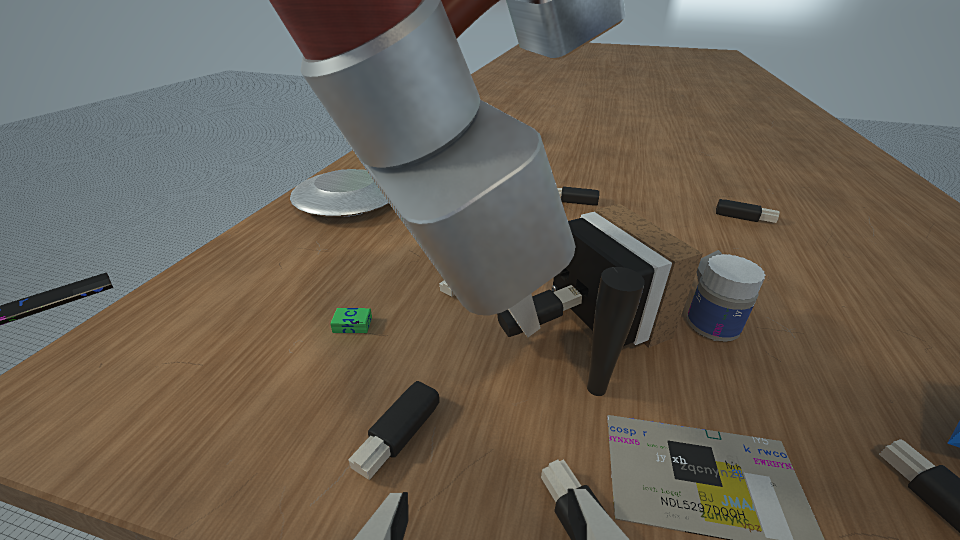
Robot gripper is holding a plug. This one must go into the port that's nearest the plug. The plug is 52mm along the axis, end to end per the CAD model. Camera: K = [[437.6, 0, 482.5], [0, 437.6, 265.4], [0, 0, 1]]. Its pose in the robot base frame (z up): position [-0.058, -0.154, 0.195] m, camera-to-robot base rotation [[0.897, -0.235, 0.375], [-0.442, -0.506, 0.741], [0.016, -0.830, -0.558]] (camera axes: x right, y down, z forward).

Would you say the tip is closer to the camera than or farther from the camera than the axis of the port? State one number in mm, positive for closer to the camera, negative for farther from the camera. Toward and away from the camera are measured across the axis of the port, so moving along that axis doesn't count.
-3
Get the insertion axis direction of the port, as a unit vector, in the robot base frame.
[1.00, 0.00, 0.00]
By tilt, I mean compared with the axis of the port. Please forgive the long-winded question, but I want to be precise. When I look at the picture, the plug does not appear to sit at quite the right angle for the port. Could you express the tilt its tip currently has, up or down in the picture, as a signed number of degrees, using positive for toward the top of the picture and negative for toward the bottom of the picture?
+4.4°
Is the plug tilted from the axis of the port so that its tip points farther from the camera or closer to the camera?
Closer
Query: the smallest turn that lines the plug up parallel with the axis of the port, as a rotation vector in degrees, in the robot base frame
[0, 8, 2]
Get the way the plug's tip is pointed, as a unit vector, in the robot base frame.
[0.99, -0.04, 0.15]
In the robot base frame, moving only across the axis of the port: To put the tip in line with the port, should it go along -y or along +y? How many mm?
0 mm
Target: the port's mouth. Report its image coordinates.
x=581, y=288
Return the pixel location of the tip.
x=576, y=293
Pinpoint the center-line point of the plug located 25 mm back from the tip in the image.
x=542, y=308
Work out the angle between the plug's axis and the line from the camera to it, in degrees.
65.0
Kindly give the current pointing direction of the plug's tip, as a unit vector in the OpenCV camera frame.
[0.91, -0.33, 0.26]
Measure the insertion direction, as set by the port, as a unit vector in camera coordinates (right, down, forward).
[0.90, -0.23, 0.37]
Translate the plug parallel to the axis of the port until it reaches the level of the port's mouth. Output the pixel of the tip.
x=581, y=292
